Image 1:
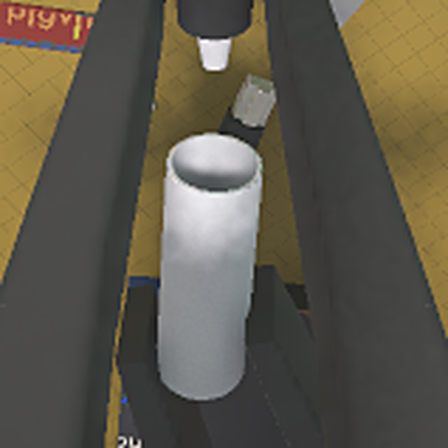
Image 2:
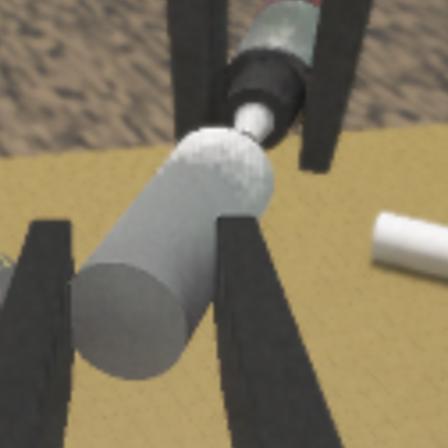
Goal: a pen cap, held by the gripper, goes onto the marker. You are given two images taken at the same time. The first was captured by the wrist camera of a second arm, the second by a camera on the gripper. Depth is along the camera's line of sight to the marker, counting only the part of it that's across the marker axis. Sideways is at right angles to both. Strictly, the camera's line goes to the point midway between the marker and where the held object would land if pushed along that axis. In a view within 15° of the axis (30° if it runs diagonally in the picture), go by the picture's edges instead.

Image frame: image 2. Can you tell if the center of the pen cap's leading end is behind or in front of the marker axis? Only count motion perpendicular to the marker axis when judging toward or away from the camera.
in front
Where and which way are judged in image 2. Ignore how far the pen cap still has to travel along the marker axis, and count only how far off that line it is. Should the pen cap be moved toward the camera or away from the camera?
away from the camera
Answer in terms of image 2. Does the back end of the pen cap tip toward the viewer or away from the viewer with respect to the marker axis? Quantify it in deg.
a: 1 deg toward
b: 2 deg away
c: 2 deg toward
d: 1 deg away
c
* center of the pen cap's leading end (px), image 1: (214, 163)
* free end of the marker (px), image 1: (214, 63)
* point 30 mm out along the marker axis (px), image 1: (214, 182)
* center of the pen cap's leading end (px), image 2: (221, 177)
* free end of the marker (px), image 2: (244, 141)
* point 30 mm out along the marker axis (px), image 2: (211, 212)
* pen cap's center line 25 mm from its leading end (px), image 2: (181, 236)
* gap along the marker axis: 22.1 mm
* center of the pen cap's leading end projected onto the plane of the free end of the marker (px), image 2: (246, 126)
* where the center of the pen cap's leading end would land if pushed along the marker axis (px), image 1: (214, 72)
